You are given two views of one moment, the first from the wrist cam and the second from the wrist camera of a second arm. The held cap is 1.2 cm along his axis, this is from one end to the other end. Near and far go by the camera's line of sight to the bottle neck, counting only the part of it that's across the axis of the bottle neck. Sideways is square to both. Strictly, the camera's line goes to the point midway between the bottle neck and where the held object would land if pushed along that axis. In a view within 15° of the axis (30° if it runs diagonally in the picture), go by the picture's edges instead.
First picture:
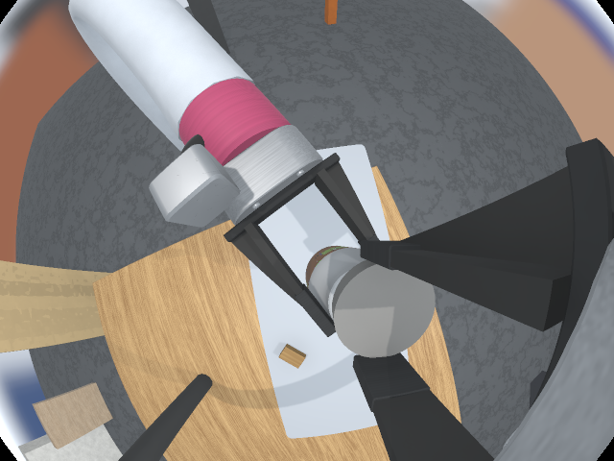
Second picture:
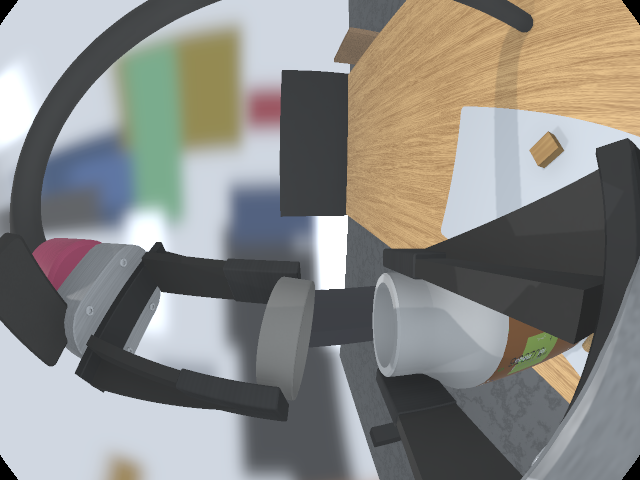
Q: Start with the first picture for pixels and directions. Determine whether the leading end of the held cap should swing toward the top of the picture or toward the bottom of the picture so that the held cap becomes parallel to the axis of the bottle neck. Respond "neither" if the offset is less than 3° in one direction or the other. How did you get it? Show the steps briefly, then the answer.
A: Leading end at [380, 303]
10 mm back along its center line: [386, 311]
If it were straight, that would be at [387, 309]
The difference has a component of 2.6 px toward the bottom of the picture
At about 2.0 px/mm, that's 2.6 / 2.0 = 1.3 mm
Its tail end leans asin(1.3 / 10) = 7° that way, so its leading end points toward the top of the picture
Answer: Down

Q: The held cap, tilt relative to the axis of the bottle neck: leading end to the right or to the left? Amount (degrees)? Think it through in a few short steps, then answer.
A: Leading end at [380, 303]
10 mm back along its center line: [386, 311]
If it were straight, that would be at [387, 309]
The difference has a component of 1.1 px to the left
At about 1.94 px/mm, that's 1.1 / 1.94 = 0.6 mm
Its tail end leans asin(0.6 / 10) = 3° that way, so its leading end points to the right
Answer: 3° right

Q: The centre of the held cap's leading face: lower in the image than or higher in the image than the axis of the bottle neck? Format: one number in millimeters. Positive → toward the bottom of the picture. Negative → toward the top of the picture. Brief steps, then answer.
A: Leading end at [380, 303], bottle neck at [363, 301]
Gap along the axis ≈ 33.1 mm
Pushed straight on, it lands at [363, 290]
Its miss has a component of 10.9 px toward the top of the picture
Scale that way ≈ 1.48 px/mm
Offset = 10.9 / 1.48 = 7.4 mm
Answer: -7.4
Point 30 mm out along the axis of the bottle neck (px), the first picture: [378, 315]
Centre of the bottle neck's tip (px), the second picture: [382, 325]
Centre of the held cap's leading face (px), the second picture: [305, 341]
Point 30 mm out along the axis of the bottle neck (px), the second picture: [313, 326]
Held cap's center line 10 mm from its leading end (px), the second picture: [281, 336]
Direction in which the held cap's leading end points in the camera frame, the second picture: [0.99, 0.12, -0.09]
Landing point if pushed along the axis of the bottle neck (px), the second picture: [385, 339]

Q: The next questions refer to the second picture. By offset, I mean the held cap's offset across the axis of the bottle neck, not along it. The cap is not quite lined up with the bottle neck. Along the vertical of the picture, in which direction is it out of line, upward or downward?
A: Downward

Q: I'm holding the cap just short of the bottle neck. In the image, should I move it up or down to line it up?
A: up
